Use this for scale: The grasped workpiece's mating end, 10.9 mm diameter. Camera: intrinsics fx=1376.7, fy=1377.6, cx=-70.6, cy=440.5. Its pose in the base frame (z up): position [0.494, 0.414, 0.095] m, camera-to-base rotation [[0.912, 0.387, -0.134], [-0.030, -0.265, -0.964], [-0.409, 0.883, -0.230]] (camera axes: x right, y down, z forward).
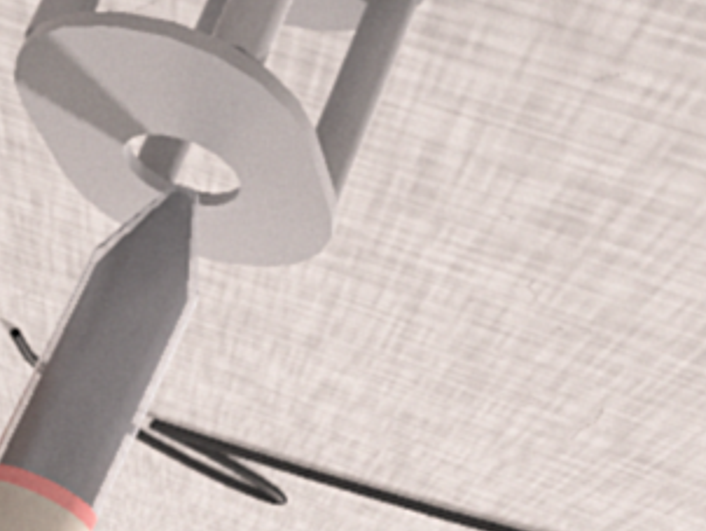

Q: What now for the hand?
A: Tilt the grasped workpiece's rear end 2° away from the viewer, pivoting on its tip. Move the grasped workpiece 1 mm to the left and 1 mm toward the viewer. Then guide it straight in.

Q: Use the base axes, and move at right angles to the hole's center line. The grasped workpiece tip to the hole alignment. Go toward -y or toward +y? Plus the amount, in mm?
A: +y, 1 mm

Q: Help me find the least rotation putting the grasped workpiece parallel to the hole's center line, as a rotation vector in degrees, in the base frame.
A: [3, 2, 0]

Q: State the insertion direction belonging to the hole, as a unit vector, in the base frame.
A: [0.00, 0.00, -1.00]

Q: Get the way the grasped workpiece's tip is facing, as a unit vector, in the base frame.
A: [0.03, -0.04, -1.00]
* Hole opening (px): (181, 171)
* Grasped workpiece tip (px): (184, 191)
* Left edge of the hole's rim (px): (124, 147)
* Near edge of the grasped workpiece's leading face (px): (187, 185)
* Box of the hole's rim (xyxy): [123, 134, 239, 205]
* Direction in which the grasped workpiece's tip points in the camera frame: [0.44, -0.86, 0.27]
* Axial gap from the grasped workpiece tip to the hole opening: 1 mm
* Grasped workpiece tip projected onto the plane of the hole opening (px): (190, 178)
